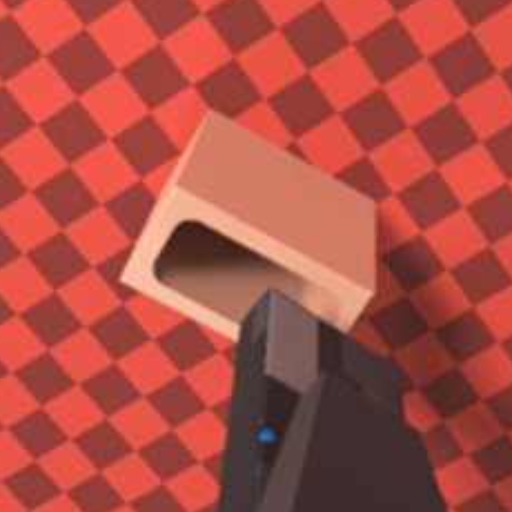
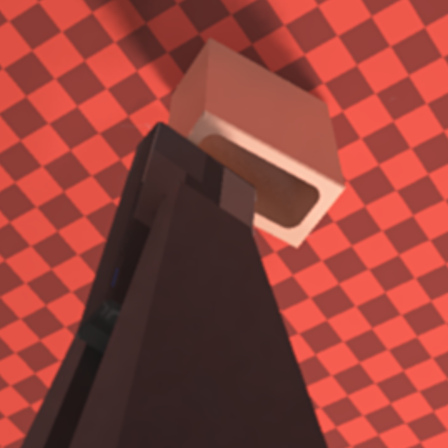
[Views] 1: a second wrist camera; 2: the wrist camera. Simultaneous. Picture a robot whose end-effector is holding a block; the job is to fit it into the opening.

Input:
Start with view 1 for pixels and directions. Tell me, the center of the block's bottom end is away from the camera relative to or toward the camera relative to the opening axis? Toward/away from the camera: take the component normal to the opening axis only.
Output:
Away
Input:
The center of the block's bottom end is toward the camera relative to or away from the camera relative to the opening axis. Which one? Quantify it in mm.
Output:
4.8 mm away
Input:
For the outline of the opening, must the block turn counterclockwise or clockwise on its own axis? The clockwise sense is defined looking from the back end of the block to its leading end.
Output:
Counterclockwise
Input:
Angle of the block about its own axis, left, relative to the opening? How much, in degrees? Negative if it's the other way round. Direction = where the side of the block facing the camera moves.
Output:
-6
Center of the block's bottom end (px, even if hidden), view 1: [320, 346]
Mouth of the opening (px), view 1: [246, 288]
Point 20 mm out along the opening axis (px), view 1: [230, 358]
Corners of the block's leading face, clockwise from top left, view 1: [270, 288], [398, 368], [368, 402], [241, 324]
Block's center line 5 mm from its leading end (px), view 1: [320, 365]
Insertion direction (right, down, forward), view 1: [0.02, -0.35, 0.94]
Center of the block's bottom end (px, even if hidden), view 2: [196, 167]
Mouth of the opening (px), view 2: [252, 182]
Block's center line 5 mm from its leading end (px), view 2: [194, 181]
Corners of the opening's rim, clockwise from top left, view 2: [209, 128], [326, 192], [293, 233], [178, 172]
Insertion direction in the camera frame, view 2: [0.04, -0.38, 0.92]
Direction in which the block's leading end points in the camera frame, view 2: [0.09, -0.35, 0.93]
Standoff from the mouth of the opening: 5.3 mm
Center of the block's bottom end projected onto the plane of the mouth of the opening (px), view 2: [197, 153]
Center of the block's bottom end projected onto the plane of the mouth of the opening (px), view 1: [322, 328]
